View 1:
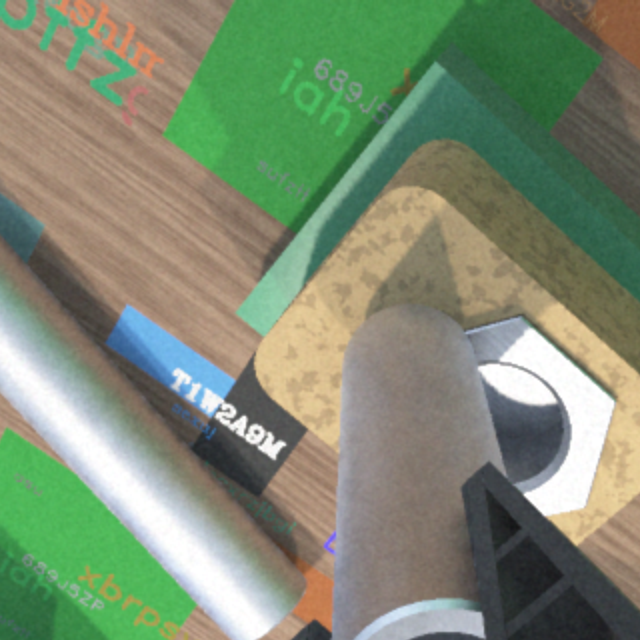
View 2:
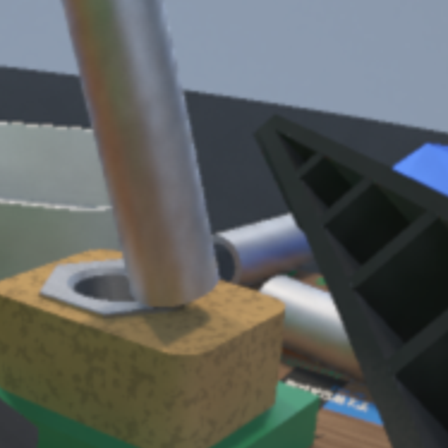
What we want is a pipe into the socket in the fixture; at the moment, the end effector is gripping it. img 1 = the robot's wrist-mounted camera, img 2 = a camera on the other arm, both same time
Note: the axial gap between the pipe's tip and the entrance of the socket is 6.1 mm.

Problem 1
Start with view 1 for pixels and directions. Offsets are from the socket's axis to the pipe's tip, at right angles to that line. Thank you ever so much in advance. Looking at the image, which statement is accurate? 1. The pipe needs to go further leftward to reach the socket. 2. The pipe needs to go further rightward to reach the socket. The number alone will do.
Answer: 2
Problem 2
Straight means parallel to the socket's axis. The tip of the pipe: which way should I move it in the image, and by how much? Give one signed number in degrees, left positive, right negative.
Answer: -10.7°
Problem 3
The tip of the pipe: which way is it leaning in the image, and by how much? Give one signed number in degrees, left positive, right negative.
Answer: 10.7°
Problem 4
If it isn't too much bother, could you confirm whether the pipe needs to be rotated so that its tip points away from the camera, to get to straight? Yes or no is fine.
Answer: No
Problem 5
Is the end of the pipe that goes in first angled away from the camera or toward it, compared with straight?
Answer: away
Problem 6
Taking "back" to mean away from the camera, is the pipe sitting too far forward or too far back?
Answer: too far forward
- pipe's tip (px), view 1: (409, 370)
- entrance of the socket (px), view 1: (495, 430)
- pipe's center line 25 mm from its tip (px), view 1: (413, 410)
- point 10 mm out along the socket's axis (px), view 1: (487, 452)
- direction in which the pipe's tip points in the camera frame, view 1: [0.00, -0.46, 0.89]
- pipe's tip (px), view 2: (174, 283)
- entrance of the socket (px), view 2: (117, 283)
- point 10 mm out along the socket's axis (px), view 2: (118, 254)
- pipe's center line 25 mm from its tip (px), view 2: (159, 210)
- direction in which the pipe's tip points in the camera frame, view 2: [0.22, 0.86, 0.46]
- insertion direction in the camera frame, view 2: [-0.02, 0.93, 0.36]
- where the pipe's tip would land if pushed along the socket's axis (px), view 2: (173, 302)
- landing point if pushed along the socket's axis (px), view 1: (415, 358)
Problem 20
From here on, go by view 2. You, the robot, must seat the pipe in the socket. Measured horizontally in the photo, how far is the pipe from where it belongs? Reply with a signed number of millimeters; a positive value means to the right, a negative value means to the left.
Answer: +18.1 mm
